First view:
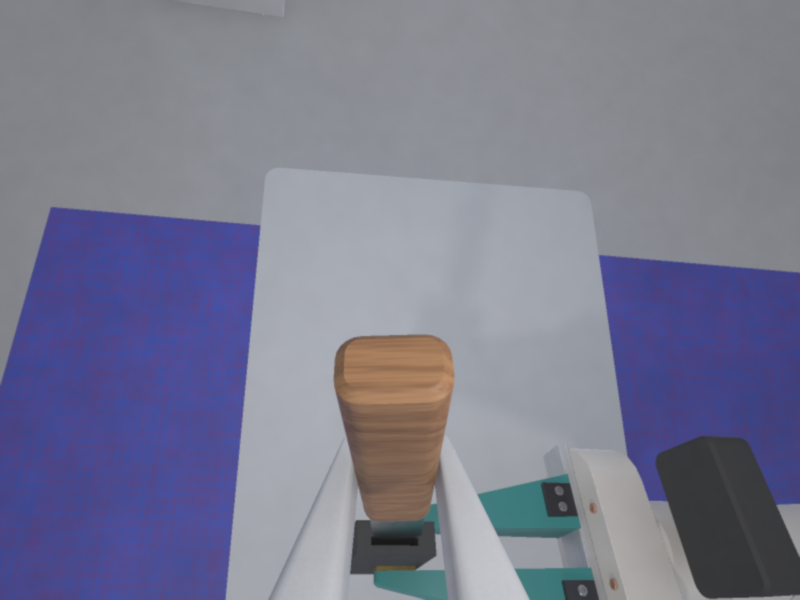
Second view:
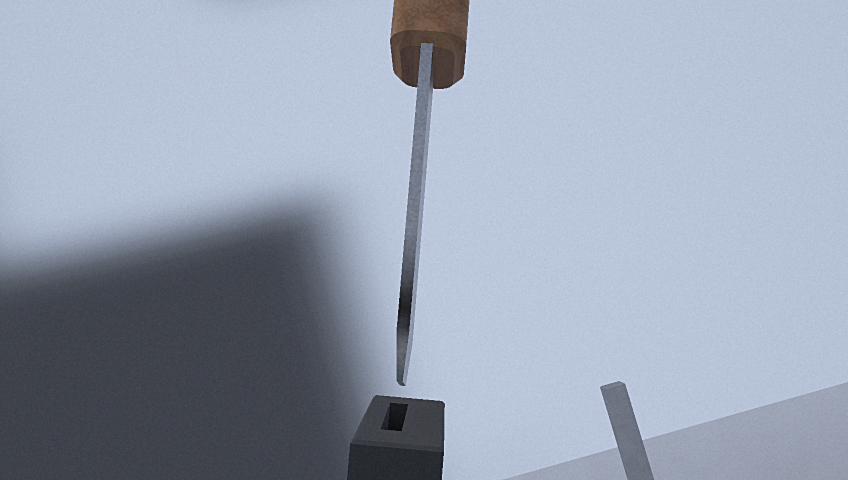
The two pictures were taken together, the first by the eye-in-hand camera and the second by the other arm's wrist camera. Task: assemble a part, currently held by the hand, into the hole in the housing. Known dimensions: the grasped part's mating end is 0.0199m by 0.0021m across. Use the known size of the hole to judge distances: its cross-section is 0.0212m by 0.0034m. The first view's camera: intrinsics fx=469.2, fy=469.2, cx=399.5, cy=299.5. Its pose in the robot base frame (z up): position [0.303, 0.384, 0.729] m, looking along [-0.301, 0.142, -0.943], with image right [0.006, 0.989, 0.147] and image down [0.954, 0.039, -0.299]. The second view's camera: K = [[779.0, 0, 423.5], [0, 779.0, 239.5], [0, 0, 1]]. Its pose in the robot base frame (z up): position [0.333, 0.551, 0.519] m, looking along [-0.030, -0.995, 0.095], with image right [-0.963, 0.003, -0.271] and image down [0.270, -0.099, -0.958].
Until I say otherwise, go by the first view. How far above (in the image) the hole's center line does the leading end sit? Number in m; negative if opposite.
0.0005

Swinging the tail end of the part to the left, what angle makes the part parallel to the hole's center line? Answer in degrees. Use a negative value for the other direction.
-13

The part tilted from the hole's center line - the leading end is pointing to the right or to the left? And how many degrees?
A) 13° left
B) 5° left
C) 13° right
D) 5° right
C

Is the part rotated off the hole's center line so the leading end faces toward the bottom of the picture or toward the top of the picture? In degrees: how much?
1° up

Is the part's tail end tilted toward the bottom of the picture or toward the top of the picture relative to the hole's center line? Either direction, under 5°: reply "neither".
neither

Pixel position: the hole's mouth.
(395, 541)

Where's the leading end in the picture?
(397, 537)

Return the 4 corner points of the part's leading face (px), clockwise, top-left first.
(380, 536), (414, 535), (414, 537), (380, 538)

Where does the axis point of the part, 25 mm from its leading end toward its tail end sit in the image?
(397, 523)

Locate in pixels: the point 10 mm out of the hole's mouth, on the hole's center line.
(400, 536)

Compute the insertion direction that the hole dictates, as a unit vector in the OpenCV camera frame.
[-0.23, 0.61, 0.76]

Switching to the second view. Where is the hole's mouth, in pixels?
(395, 415)

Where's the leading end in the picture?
(401, 383)

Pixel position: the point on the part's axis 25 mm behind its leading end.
(413, 242)

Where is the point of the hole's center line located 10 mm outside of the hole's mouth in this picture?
(400, 357)

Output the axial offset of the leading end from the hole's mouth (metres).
0.0056

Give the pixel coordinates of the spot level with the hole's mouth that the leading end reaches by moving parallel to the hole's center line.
(398, 416)

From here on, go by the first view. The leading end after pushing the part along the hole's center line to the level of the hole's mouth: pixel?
(394, 539)
